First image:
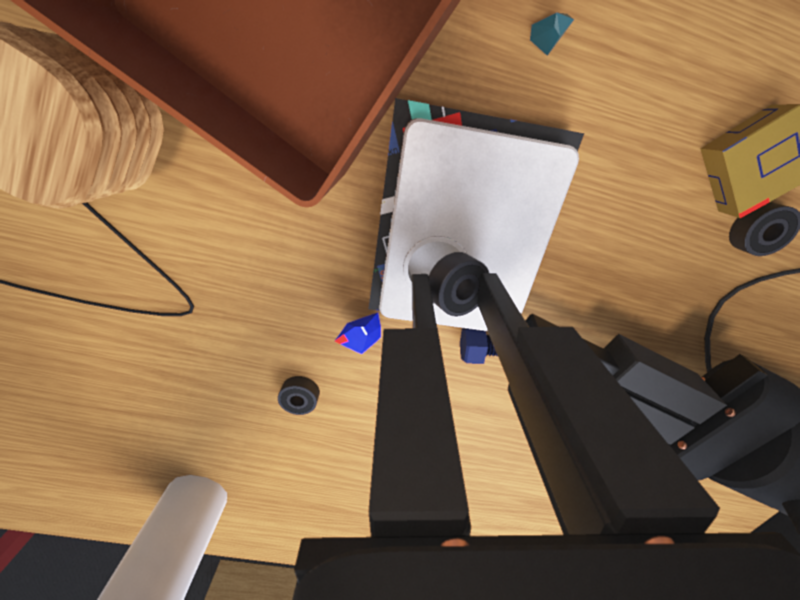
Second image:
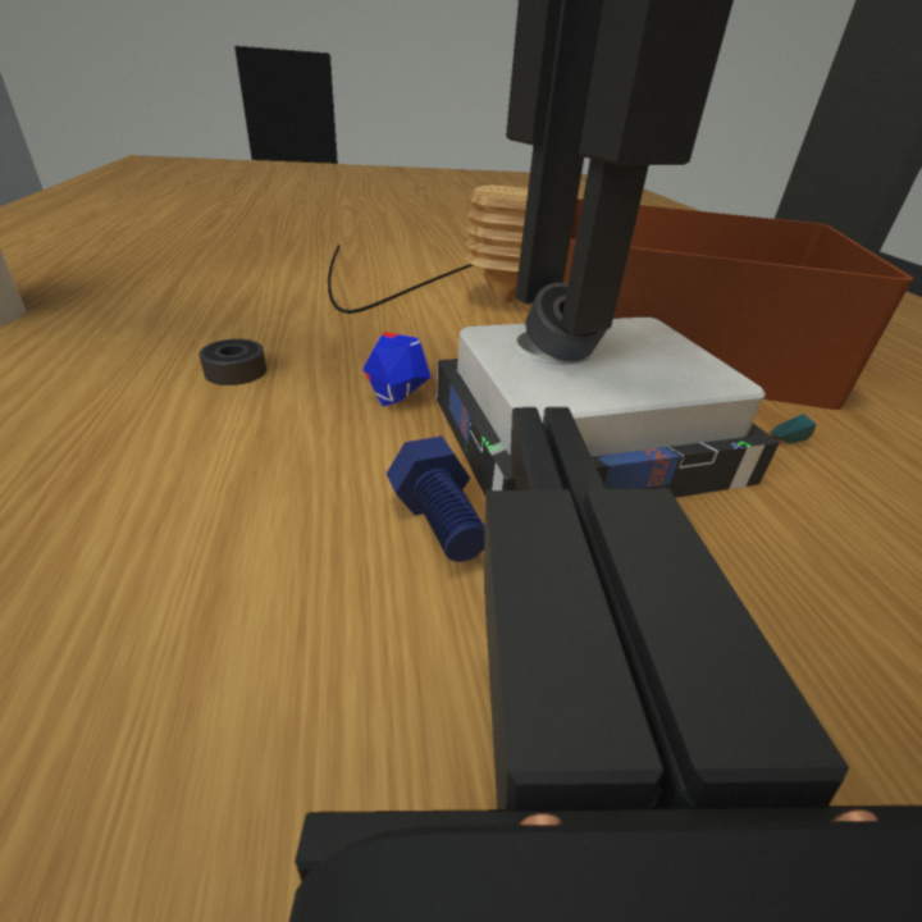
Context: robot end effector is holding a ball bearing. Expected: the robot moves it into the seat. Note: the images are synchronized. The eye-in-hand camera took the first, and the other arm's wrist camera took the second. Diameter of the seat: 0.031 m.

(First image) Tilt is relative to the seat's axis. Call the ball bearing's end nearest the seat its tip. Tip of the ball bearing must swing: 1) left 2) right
2
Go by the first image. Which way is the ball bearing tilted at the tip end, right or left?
Left
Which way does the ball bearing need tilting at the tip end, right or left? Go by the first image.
Right
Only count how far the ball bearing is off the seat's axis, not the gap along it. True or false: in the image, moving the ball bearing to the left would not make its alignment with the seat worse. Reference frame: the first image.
True
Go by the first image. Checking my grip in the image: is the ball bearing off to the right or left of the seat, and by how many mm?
Right, 6.4 mm
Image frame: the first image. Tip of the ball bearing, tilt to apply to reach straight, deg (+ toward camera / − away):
-9°
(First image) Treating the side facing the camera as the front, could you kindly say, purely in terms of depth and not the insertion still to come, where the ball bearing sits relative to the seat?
Behind it
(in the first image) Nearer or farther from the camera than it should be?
farther
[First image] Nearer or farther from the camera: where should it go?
nearer
